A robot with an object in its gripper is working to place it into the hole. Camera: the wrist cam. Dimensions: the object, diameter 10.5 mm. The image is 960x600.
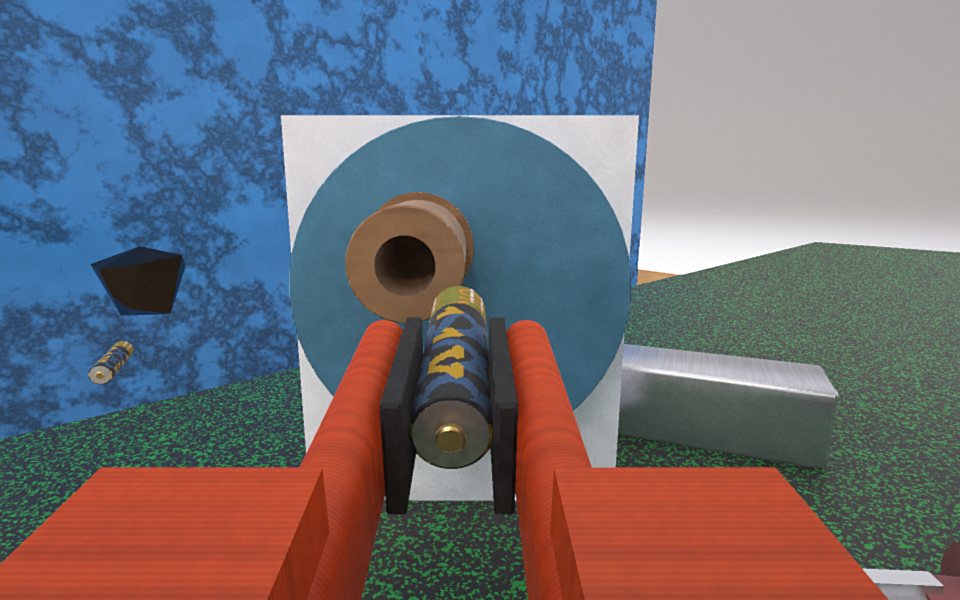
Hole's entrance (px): (404,266)
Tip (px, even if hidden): (458,310)
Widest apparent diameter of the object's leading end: 51 px
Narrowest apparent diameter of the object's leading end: 47 px
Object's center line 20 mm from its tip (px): (456,352)
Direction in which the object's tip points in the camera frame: [0.00, -0.33, 0.94]
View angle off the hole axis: 11°
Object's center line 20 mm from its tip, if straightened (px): (455,339)
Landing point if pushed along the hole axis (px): (459,298)
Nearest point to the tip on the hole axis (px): (398,274)
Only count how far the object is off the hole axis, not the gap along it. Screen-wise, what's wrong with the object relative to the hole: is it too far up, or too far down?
It's too far down on the screen.
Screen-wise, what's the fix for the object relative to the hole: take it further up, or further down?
Take it further up on the screen.
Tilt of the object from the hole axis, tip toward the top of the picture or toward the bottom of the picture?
Up
